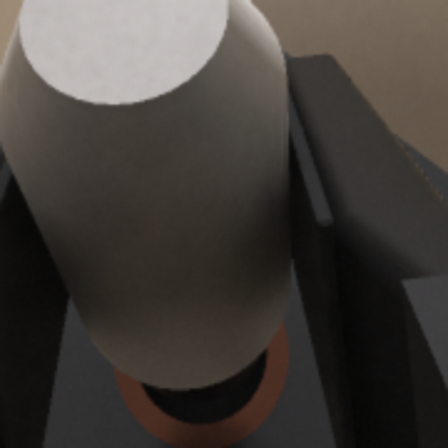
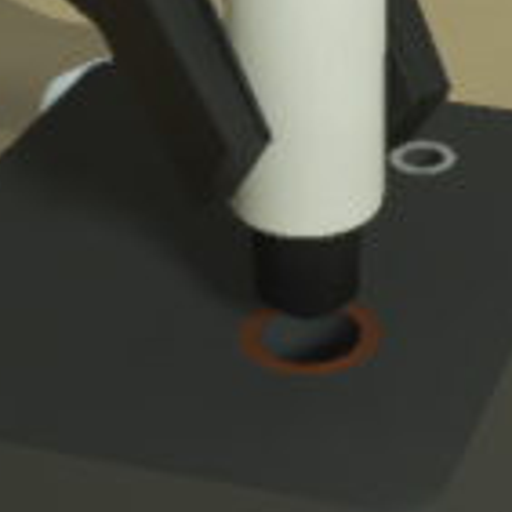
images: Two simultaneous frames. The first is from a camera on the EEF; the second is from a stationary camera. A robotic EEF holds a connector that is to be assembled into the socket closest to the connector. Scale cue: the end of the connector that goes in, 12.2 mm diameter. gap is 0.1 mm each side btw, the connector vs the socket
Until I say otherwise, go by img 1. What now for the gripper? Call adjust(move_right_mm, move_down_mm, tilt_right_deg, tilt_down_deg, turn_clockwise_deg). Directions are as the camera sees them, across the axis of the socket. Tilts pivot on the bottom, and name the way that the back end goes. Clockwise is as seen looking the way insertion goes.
adjust(0.0, 0.0, 0, 3, 0)
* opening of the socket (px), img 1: (200, 348)
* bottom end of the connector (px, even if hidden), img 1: (196, 332)
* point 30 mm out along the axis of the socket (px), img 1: (168, 227)
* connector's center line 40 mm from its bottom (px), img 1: (142, 95)
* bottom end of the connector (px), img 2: (307, 297)
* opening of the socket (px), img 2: (308, 335)
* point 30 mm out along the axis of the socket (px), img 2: (299, 104)
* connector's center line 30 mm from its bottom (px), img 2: (304, 67)
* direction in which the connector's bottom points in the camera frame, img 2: [-0.04, 0.83, 0.55]
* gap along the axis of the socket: 5 mm
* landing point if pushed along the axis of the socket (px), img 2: (308, 335)
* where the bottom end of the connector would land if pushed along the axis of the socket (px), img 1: (200, 348)
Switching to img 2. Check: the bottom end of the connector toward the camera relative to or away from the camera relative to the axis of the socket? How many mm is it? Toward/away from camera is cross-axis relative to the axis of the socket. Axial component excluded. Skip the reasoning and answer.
0 mm
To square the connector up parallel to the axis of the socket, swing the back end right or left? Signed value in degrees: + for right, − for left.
-1
